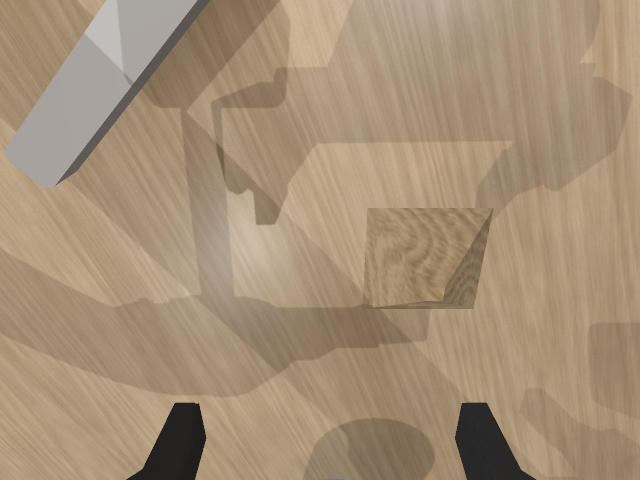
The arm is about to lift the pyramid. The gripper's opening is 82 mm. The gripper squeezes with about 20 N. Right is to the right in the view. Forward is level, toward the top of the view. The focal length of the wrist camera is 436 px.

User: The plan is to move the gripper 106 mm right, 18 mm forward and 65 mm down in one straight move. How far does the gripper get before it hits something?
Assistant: About 96 mm

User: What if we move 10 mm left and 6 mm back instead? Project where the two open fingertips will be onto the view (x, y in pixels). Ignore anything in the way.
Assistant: (176, 432) and (425, 433)
